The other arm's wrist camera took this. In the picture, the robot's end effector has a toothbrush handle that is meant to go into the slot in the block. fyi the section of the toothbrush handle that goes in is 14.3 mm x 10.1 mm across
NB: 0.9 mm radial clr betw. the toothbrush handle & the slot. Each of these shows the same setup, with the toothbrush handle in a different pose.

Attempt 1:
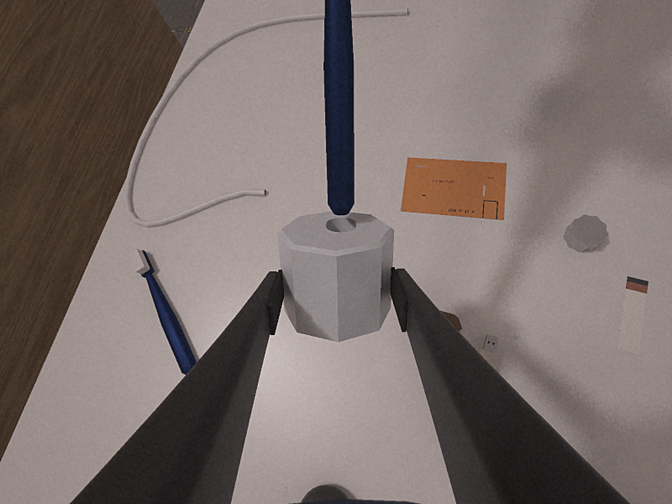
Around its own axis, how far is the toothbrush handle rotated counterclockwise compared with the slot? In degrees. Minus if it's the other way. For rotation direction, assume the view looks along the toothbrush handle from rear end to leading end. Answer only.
0.0

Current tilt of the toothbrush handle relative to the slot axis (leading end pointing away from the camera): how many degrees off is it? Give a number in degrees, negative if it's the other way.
0.0

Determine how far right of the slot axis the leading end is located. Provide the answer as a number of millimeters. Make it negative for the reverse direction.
0

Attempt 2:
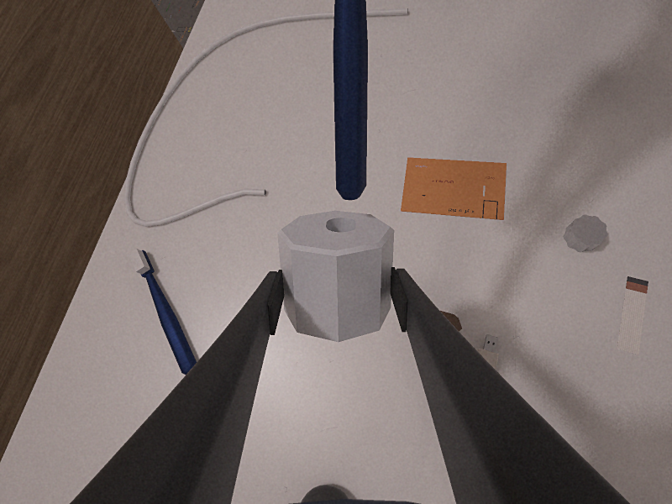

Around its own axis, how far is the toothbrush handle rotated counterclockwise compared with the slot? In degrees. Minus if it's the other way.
-24.0

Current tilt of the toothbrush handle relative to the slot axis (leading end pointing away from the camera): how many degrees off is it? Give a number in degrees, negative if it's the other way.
0.0

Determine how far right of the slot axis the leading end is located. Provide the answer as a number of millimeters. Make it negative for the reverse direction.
+4

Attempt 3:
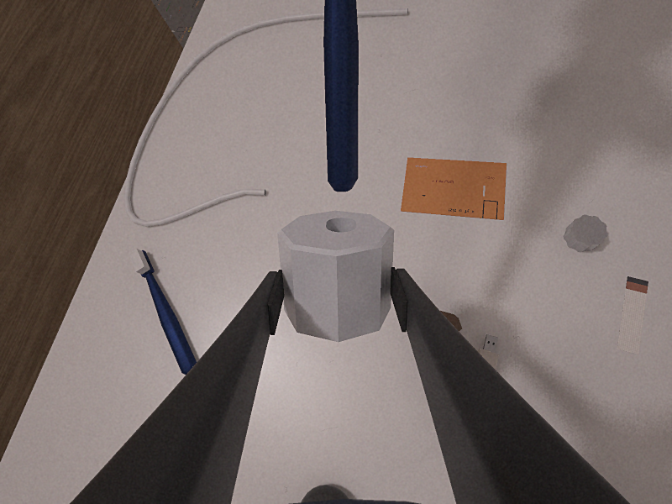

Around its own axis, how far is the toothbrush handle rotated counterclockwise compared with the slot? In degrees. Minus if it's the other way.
-27.1

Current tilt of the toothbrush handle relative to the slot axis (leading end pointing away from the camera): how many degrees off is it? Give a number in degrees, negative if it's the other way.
0.0

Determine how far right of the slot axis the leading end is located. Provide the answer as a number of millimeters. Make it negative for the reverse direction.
+1

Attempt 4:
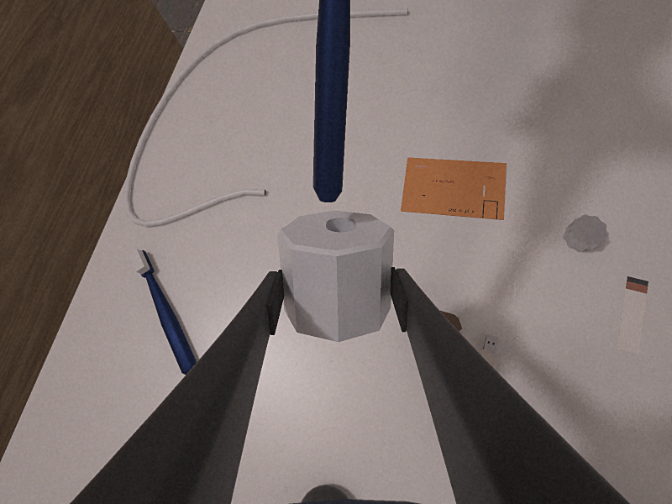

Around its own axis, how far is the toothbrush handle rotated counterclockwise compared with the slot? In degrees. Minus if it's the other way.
+10.3

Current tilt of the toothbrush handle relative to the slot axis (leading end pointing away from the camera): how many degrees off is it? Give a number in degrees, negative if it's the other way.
0.0

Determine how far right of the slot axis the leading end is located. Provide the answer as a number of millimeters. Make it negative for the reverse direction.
-5
